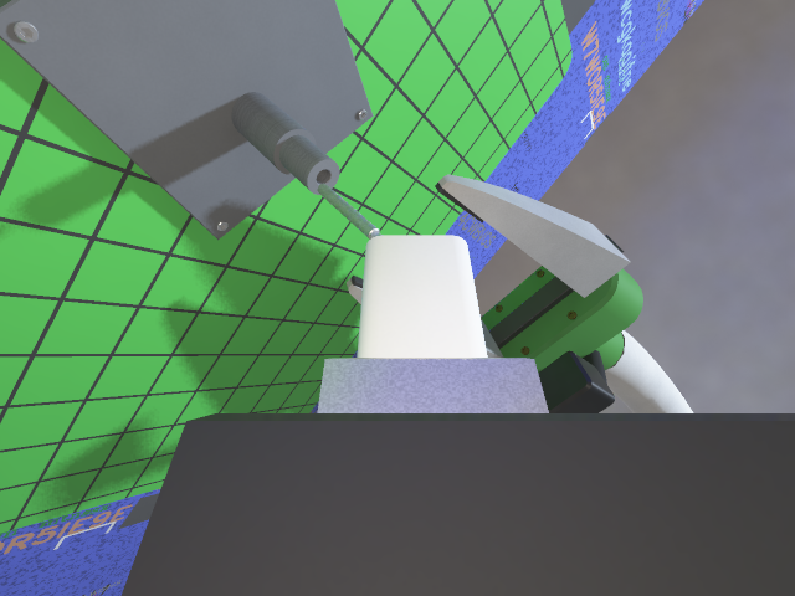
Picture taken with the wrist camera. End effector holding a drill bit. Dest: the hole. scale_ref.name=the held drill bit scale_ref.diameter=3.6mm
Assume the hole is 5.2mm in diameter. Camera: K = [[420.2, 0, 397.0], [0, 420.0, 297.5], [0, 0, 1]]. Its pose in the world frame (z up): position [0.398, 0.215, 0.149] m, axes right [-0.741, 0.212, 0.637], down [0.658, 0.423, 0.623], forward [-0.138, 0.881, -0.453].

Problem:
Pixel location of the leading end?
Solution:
[322, 188]
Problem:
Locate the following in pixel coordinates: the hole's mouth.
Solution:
[323, 177]
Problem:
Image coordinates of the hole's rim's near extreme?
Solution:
[319, 173]
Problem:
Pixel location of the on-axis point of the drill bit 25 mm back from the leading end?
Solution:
[367, 228]
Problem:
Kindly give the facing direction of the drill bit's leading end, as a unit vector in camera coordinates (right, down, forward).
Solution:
[-0.59, -0.58, 0.55]
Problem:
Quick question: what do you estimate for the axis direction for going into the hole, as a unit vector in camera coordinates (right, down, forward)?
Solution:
[-0.64, -0.62, 0.45]
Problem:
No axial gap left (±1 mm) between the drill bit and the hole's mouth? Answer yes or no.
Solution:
No
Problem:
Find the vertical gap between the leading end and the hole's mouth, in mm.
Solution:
4.9 mm
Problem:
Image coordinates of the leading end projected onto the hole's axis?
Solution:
[332, 185]
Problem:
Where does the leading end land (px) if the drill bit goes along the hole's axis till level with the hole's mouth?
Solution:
[313, 180]
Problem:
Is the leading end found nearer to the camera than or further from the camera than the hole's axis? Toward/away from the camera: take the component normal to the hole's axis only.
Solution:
Nearer
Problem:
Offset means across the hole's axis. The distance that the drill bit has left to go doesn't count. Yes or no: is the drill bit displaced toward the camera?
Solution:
Yes
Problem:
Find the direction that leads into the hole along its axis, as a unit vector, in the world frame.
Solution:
[0.00, 0.00, -1.00]
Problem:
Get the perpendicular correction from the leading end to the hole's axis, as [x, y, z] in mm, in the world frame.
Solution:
[-3.4, 1.8, 0.0]
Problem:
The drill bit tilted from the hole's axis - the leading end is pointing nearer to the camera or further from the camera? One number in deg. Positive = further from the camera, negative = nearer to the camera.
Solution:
6.7
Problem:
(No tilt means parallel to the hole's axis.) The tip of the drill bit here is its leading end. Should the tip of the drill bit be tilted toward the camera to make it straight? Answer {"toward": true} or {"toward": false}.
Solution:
{"toward": true}
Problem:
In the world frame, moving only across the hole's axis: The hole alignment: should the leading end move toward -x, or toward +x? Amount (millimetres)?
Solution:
-x, 3.4 mm
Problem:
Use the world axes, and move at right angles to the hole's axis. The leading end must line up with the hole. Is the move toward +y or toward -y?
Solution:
+y
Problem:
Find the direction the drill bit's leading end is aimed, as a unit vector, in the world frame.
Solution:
[-0.02, 0.12, -0.99]
